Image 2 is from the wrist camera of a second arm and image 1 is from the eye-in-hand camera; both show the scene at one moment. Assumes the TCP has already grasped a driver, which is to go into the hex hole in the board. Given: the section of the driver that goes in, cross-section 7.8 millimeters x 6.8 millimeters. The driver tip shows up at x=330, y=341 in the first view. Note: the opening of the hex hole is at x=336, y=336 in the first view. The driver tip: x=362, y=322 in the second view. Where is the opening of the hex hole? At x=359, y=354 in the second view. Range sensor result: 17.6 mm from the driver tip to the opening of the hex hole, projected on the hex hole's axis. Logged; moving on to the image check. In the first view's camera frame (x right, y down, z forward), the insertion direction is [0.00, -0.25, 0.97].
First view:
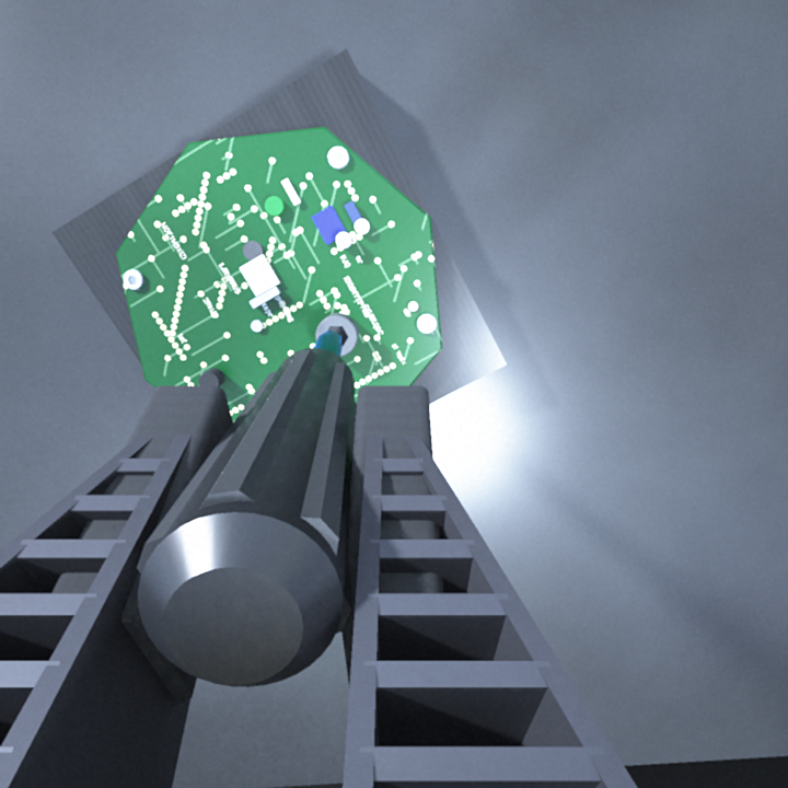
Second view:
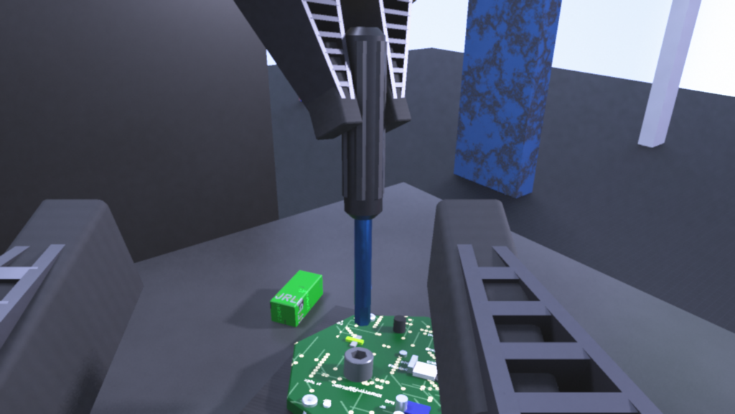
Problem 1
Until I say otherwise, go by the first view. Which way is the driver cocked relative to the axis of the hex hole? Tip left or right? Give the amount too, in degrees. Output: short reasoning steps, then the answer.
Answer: Tip at x=330, y=341
50 mm back along its center line: x=317, y=380
If it were straight, that would be at x=305, y=377
The difference has a component of 12.1 px right
At about 4.55 px/mm, that's 12.1 / 4.55 = 2.7 mm
Its tail end leans asin(2.7 / 50) = 3° that way, so its tip points left
Answer: left, 3°

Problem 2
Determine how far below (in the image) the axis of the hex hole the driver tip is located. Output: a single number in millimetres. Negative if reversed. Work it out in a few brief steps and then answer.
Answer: Tip at x=330, y=341, hex hole at x=336, y=336
Gap along the axis ≈ 17.6 mm
Pushed straight in, it lands at x=336, y=333
Its miss has a component of 3.1 px up in the image
Scale that way ≈ 2.93 px/mm
Offset = 3.1 / 2.93 = 1.1 mm
Answer: -1.1

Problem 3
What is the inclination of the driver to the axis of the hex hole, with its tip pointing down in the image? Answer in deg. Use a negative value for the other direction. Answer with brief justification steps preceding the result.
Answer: Tip at x=330, y=341
50 mm back along its center line: x=317, y=380
If it were straight, that would be at x=305, y=377
The difference has a component of 3.6 px down in the image
At about 4.44 px/mm, that's 3.6 / 4.44 = 0.8 mm
Its tail end leans asin(0.8 / 50) = 1° that way, so its tip points up in the image
Answer: -1

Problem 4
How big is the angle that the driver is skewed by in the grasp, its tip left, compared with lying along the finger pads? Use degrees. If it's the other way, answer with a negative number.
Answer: +3

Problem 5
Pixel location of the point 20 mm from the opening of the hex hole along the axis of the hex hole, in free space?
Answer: x=329, y=346

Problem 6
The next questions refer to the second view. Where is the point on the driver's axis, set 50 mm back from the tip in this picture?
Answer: x=363, y=222

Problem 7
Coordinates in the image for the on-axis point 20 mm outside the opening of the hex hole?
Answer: x=361, y=317

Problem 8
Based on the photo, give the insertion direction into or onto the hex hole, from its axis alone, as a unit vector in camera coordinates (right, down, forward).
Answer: [-0.06, 0.96, 0.28]

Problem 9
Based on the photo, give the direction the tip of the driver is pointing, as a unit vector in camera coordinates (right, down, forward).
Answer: [-0.01, 0.95, 0.30]

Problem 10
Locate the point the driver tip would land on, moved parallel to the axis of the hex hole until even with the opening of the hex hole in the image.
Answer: x=360, y=355
